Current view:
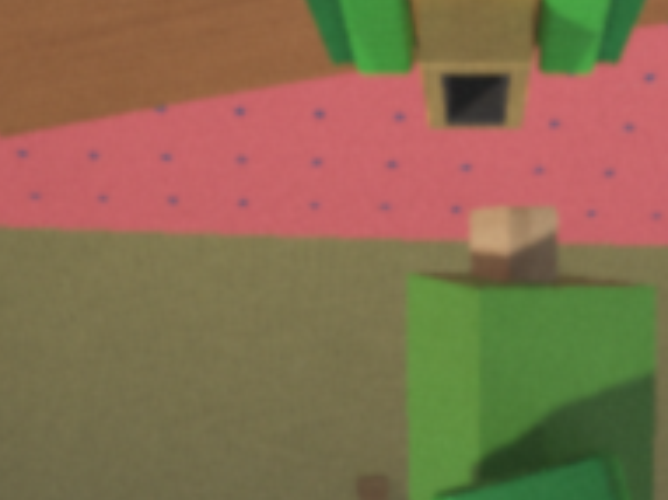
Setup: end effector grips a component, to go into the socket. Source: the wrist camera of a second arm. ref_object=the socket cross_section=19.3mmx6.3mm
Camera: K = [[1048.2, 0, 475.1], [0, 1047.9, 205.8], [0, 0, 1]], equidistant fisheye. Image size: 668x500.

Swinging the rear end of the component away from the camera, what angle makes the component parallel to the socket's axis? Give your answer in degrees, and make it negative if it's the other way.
-9
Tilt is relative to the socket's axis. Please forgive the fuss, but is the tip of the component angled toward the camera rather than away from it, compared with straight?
Yes
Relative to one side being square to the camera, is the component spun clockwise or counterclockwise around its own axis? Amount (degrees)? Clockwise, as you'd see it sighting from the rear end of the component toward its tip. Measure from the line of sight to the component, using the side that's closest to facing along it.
14° clockwise
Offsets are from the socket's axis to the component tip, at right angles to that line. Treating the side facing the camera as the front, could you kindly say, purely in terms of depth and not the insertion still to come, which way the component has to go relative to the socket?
Toward the back
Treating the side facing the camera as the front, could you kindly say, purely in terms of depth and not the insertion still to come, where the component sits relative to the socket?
In front of it
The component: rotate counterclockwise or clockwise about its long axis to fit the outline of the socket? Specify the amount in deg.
12° counterclockwise
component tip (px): [510, 208]
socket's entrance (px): [475, 101]
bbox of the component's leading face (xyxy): [471, 205, 554, 210]
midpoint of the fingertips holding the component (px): [510, 458]
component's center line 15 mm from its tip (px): [511, 350]
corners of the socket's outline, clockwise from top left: [444, 74], [506, 74], [502, 124], [449, 124]
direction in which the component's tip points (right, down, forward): [-0.01, -1.00, 0.03]
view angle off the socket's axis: 73°
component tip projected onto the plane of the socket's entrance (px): [509, 92]
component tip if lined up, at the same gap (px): [475, 214]
